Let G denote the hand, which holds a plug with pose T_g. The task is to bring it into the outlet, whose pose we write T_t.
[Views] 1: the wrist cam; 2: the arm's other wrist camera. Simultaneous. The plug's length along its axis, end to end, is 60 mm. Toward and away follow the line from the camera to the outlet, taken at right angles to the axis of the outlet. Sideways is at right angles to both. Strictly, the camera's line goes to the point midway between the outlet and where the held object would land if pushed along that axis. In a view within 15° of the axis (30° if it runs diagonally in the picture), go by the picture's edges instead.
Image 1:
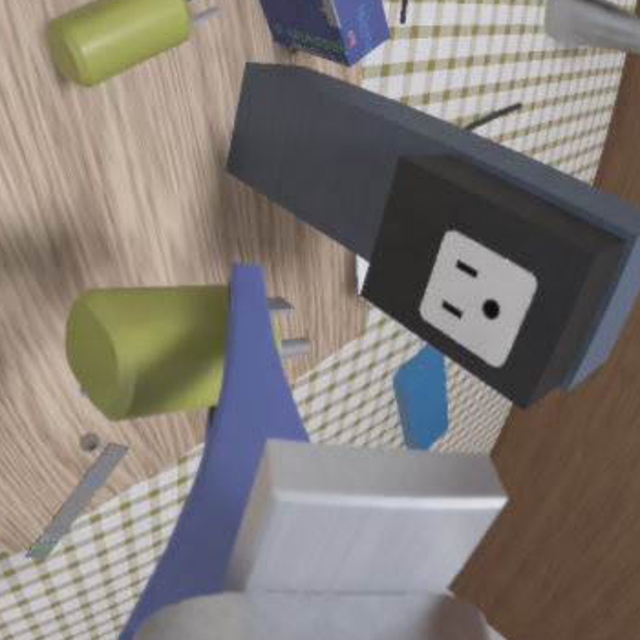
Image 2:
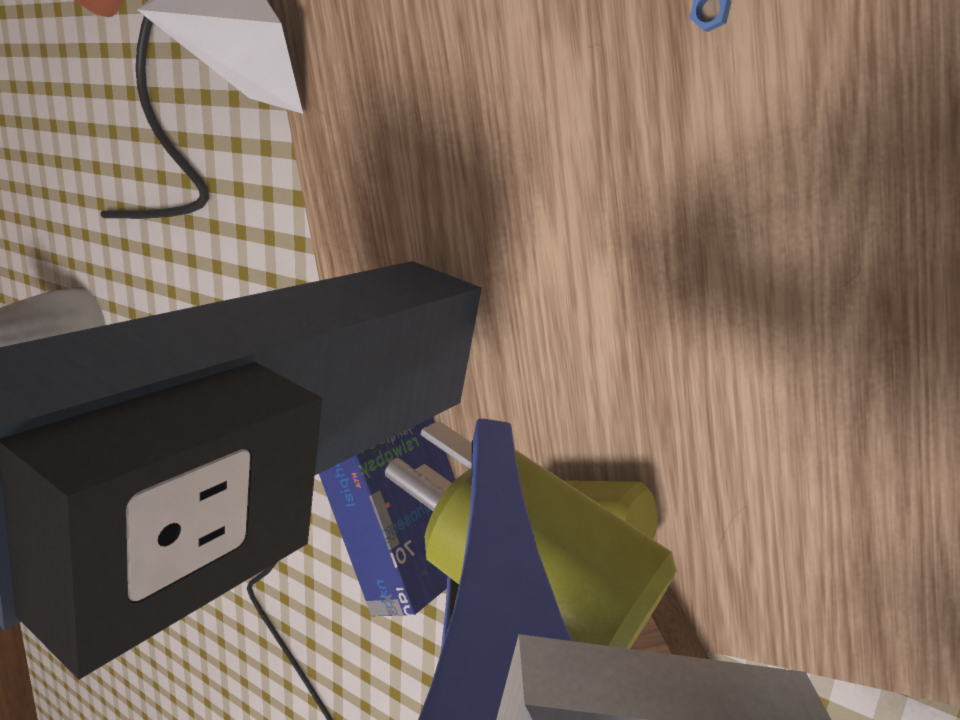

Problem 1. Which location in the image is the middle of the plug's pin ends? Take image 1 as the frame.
(292, 333)
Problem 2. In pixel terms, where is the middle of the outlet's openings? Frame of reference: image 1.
(473, 298)
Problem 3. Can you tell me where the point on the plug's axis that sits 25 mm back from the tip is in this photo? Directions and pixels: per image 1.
(219, 342)
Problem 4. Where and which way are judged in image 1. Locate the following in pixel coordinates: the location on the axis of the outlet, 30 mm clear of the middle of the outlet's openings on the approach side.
(406, 324)
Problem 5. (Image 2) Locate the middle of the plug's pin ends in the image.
(407, 456)
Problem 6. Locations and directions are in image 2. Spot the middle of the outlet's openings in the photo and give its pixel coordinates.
(193, 523)
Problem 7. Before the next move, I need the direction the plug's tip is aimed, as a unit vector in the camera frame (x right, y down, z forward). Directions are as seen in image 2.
[-0.79, -0.48, 0.39]
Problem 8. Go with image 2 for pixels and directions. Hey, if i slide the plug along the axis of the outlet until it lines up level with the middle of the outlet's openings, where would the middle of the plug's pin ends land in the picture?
(303, 399)
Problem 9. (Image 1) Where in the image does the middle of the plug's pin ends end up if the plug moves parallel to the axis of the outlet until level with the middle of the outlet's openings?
(372, 309)
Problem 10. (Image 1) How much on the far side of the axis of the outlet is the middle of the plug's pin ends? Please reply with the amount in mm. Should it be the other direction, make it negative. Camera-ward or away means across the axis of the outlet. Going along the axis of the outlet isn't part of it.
+37
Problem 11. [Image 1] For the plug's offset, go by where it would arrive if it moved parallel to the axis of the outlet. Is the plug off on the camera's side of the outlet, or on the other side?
the other side
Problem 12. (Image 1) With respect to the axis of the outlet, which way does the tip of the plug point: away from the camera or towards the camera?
Away
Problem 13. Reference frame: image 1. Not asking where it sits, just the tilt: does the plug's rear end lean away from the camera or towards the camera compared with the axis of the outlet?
Towards
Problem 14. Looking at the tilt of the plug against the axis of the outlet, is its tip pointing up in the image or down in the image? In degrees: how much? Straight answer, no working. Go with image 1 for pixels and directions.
6.4 degrees down
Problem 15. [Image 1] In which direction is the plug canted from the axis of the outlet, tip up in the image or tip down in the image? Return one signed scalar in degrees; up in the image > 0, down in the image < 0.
-6.4
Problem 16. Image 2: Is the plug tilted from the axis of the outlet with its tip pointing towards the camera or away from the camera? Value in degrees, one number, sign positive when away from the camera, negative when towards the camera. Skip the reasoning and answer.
-6.4
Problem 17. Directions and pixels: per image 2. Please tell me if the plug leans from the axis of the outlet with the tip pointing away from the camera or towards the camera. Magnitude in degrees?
6.4 degrees towards
